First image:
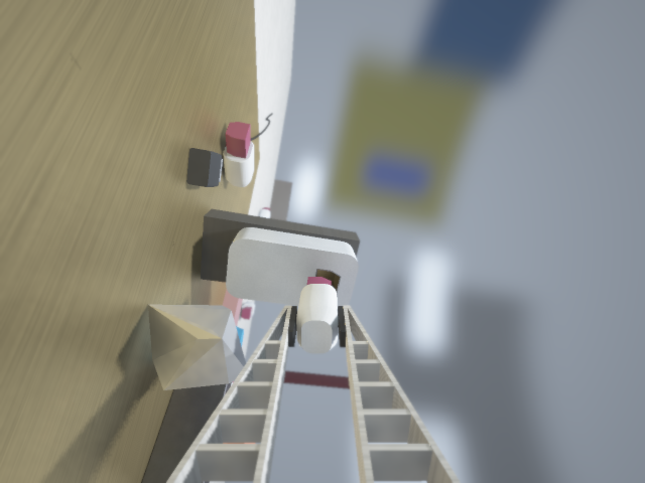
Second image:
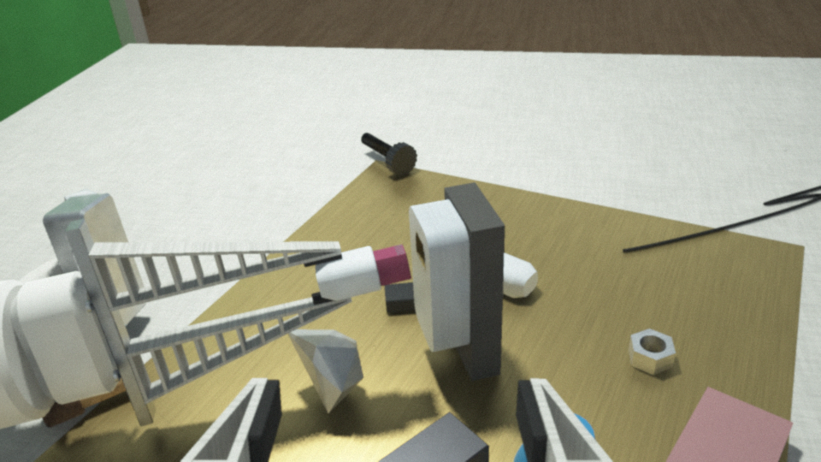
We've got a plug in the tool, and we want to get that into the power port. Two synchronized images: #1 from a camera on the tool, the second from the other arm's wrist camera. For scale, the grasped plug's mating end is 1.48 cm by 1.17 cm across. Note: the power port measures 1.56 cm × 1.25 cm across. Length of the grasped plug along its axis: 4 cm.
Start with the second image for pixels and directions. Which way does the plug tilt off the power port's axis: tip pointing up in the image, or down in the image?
up
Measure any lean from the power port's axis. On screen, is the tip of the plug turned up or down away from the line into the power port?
up
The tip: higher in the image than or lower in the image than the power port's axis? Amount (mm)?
3.5 mm lower
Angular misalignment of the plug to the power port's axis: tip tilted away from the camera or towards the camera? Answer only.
towards
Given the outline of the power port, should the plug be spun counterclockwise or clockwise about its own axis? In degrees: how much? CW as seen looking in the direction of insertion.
10.6° clockwise
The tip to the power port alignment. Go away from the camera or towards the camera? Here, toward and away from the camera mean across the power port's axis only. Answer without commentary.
towards
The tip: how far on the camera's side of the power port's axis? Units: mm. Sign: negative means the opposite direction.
-2.2
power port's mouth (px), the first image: [326, 284]
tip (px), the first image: [319, 289]
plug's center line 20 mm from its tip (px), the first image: [318, 310]
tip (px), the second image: [406, 260]
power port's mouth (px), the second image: [420, 249]
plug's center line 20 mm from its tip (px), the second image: [363, 270]
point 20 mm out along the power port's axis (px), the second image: [376, 258]
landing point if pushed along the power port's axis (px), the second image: [420, 257]
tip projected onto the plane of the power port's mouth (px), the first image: [318, 283]
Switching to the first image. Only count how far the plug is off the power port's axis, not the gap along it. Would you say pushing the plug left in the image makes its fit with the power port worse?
Yes
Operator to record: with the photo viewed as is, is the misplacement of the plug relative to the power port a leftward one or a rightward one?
Leftward
